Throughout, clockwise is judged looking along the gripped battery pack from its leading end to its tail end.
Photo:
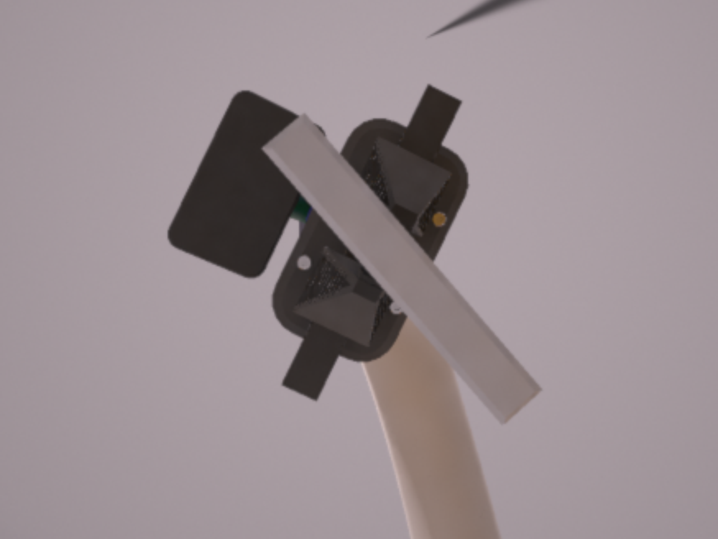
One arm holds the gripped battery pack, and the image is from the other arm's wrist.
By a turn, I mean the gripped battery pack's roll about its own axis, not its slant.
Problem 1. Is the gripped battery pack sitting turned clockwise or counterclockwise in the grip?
Clockwise

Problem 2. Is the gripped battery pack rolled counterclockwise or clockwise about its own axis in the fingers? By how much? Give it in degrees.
Clockwise, 23 degrees

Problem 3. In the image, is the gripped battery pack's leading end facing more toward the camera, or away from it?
Toward
